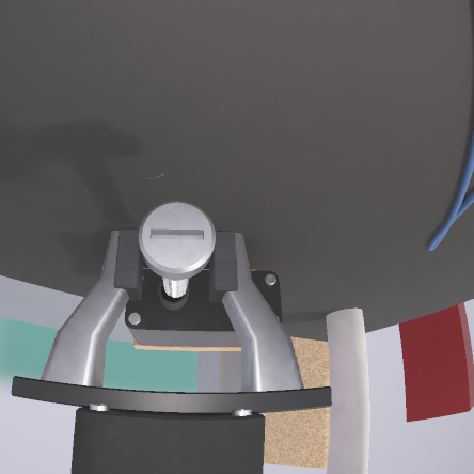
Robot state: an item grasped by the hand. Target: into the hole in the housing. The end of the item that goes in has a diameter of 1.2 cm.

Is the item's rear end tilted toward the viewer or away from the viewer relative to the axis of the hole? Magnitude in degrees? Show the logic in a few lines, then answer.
If it were straight, the item would be seen about 19° from end-on
It's seen about 11° from end-on
Its rear end leans 19 - 11 = 8° toward the viewer, so its tip points away from the viewer
=> 8 degrees toward
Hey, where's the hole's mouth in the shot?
(173, 290)
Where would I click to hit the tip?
(175, 286)
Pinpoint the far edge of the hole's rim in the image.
(173, 278)
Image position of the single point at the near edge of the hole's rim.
(173, 302)
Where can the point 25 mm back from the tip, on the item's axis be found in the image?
(176, 274)
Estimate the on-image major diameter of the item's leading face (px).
23
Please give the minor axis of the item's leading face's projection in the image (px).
22
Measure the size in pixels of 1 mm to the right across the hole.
2.0
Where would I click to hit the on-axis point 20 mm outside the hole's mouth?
(173, 276)
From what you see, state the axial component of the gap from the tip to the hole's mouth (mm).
2.8
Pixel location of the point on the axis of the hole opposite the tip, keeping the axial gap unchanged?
(173, 288)
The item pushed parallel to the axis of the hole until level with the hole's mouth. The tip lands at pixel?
(175, 288)
